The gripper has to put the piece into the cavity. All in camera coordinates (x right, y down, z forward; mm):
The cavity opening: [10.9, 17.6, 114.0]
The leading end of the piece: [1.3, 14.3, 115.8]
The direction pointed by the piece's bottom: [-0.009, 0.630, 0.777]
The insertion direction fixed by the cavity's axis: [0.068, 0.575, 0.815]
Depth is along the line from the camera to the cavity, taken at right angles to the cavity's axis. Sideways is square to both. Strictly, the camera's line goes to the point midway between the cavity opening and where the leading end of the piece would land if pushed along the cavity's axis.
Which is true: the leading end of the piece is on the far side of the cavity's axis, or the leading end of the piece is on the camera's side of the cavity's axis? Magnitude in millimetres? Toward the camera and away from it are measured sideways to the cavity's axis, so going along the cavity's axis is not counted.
far side, 4 mm

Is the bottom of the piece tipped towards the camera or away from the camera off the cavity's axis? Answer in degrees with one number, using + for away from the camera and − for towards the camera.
-4

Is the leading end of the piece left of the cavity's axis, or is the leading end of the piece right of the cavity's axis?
left

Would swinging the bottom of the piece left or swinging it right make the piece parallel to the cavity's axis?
right
